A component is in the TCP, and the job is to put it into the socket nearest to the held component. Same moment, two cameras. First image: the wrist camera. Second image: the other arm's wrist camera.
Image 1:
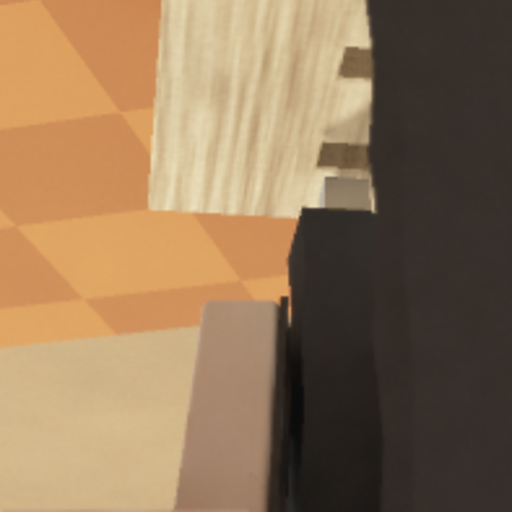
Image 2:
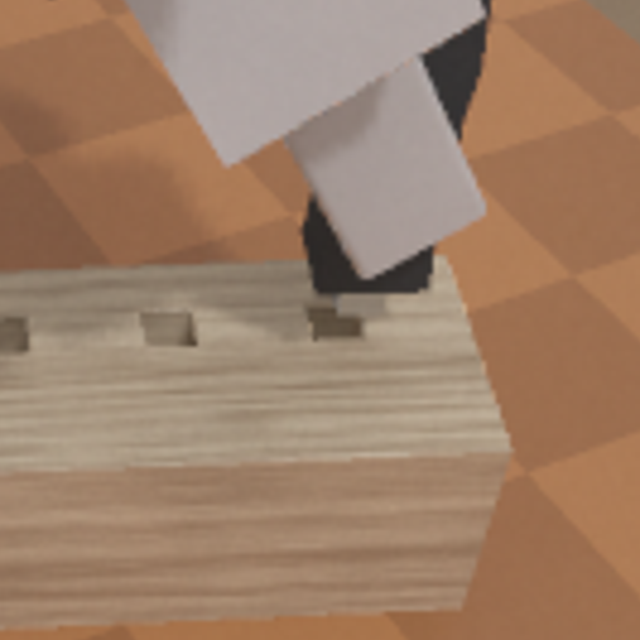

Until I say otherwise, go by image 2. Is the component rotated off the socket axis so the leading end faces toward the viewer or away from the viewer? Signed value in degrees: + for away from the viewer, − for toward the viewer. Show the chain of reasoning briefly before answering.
Leading end at (356, 301)
10 mm back along its center line: (372, 219)
If it were straight, that would be at (372, 220)
The difference has a component of 0.0 px away from the viewer
At about 6.61 px/mm, that's 0.0 / 6.61 = 0.0 mm
Its rear end leans asin(0.0 / 10) = 0° that way
Answer: 0
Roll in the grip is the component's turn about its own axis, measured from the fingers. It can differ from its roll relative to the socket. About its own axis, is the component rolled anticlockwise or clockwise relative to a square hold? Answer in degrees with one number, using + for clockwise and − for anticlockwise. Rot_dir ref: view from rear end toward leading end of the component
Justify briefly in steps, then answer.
Across its leading end, its midline runs from (333, 302) to (378, 300)
Square in the fingers, that would run from (334, 304) to (377, 298)
So it's rolled about 9° clockwise
Answer: +9
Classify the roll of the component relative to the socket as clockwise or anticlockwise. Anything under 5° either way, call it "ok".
ok
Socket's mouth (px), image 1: (345, 158)
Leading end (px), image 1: (343, 188)
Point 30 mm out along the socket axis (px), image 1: (349, 477)
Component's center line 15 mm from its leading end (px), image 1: (345, 338)
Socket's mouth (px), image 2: (334, 320)
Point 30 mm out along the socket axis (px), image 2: (385, 57)
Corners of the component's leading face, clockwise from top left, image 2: (329, 287), (374, 285), (382, 315), (337, 317)
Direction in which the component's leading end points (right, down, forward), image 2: [0.02, 0.64, 0.77]
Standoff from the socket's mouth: 2.3 mm
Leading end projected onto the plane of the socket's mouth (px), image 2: (352, 319)
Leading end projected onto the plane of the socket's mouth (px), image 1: (343, 167)
